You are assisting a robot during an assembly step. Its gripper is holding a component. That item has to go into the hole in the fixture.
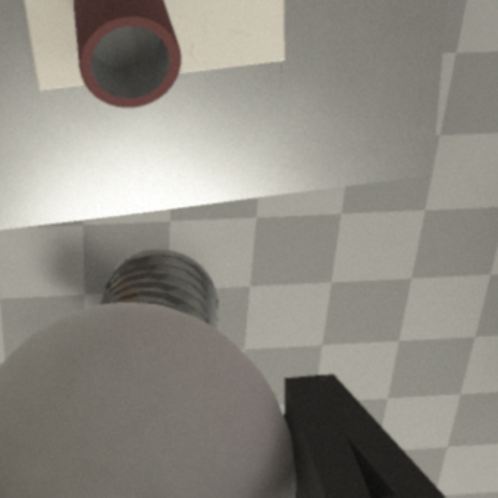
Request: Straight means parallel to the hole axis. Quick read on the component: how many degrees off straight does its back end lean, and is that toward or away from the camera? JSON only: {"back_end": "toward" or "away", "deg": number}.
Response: {"back_end": "toward", "deg": 12}
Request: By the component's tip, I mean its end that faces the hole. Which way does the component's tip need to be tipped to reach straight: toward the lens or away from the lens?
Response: Toward the lens, by 12°.
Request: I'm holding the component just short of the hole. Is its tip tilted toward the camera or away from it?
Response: Away from the camera.
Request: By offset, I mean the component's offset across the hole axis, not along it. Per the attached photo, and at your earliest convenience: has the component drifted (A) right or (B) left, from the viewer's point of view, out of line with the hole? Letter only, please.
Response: B
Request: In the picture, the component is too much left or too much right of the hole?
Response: Too much left
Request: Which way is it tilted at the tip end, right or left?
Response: right
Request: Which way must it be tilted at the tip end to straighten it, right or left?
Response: left
